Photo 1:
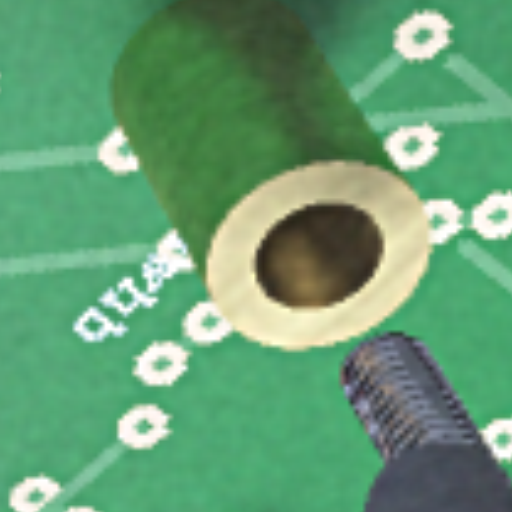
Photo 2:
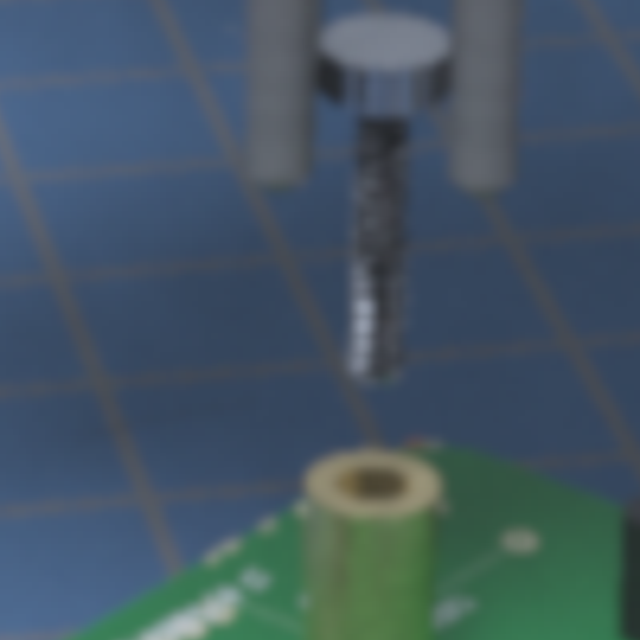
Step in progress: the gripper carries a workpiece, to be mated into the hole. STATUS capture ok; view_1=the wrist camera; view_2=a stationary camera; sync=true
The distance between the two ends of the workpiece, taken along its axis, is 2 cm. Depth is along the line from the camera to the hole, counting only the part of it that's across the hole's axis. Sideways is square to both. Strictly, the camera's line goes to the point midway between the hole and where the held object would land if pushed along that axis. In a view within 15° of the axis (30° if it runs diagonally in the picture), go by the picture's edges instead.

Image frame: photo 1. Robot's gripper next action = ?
It's lined up and straight, so guide it straight in.
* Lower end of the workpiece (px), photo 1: (384, 367)
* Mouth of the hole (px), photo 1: (318, 256)
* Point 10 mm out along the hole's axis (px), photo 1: (415, 417)
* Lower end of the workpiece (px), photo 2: (376, 373)
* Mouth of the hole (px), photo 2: (372, 484)
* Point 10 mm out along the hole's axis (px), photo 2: (377, 323)
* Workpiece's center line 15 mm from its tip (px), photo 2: (383, 125)
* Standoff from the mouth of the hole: 7.0 mm
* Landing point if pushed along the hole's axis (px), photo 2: (373, 484)
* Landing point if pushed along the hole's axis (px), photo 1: (318, 258)
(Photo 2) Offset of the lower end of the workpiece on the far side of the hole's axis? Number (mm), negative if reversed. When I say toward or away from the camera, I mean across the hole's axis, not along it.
-0.1
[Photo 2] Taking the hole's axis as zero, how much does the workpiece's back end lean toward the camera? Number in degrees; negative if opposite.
0
